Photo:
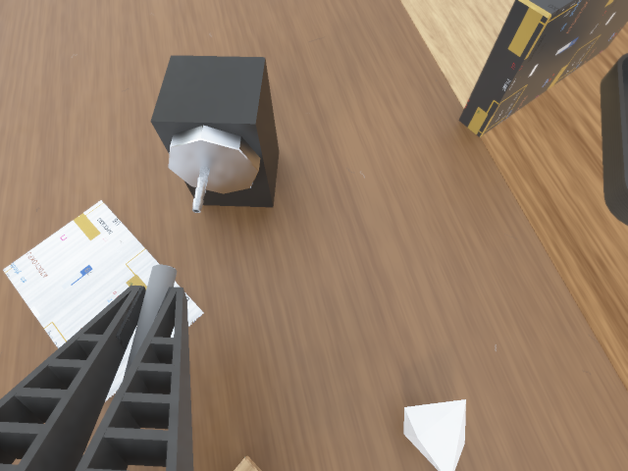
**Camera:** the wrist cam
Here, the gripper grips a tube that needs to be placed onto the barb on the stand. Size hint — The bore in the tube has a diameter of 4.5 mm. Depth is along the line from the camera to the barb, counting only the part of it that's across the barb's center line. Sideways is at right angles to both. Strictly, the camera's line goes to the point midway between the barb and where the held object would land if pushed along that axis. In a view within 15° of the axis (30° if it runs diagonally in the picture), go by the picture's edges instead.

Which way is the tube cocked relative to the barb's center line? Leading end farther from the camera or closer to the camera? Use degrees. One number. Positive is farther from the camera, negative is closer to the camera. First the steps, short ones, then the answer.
Leading end at (164, 268)
20 mm back along its center line: (151, 322)
If it were straight, that would be at (152, 322)
The difference has a component of 0.2 px closer to the camera
At about 0.57 px/mm, that's 0.2 / 0.57 = 0.4 mm
Its tail end leans asin(0.4 / 20) = 1° that way, so its leading end points farther from the camera
=> 1
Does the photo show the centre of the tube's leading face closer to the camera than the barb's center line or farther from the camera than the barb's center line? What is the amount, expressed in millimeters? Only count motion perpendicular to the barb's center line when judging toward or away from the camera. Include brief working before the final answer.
Leading end at (164, 268), barb at (196, 211)
Gap along the axis ≈ 23.2 mm
Pushed straight on, it lands at (177, 214)
Its miss has a component of 7.0 px farther from the camera
Scale that way ≈ 1.15 px/mm
Offset = 7.0 / 1.15 = 6.1 mm
=> 6.1 mm farther
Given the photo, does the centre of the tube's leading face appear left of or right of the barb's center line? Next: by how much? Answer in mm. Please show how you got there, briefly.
Leading end at (164, 268), barb at (196, 211)
Gap along the axis ≈ 23.2 mm
Pushed straight on, it lands at (177, 214)
Its miss has a component of 17.7 px left
Scale that way ≈ 2.69 px/mm
Offset = 17.7 / 2.69 = 6.6 mm
=> 6.6 mm left
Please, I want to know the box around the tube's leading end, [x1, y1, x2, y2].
[152, 264, 177, 273]
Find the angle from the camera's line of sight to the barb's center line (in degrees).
63
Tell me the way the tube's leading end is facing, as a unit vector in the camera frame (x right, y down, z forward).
[0.04, -0.89, 0.46]
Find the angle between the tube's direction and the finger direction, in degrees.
22
